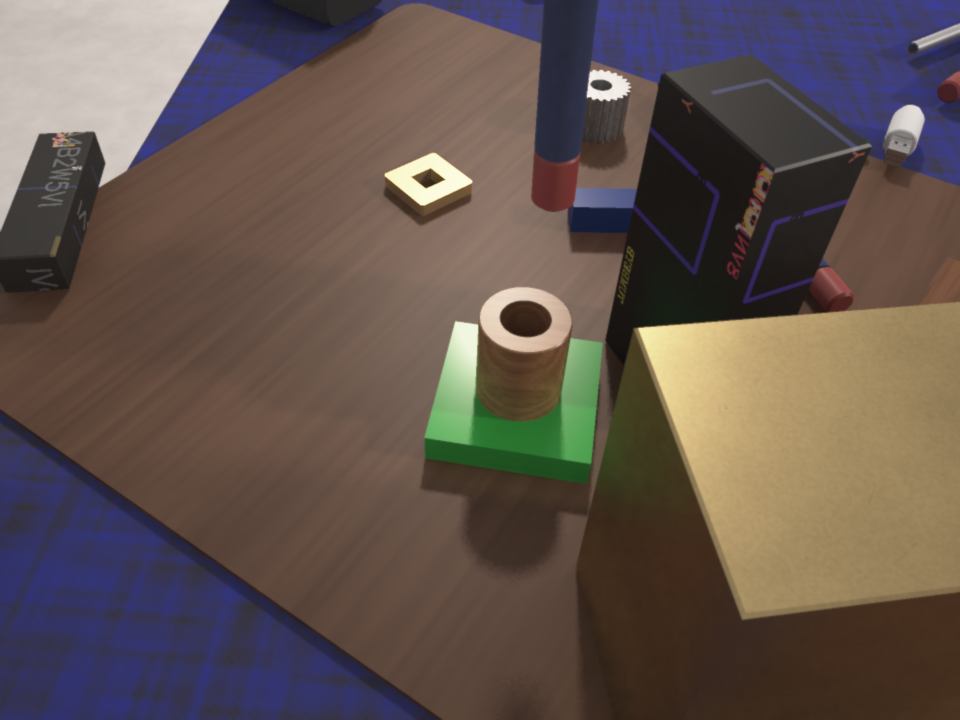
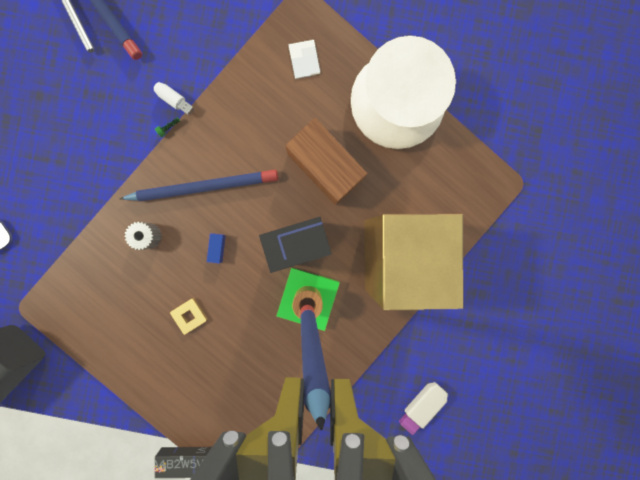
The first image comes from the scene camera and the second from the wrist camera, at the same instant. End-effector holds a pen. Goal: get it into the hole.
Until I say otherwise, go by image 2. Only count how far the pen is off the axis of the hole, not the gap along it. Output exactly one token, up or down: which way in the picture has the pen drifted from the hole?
up

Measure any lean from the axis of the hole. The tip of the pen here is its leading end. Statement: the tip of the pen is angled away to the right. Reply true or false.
false

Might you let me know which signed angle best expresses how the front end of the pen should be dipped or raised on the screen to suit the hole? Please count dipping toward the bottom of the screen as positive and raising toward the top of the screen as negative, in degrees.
+2°

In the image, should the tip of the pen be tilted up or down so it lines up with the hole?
down

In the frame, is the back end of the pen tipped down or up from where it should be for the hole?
down
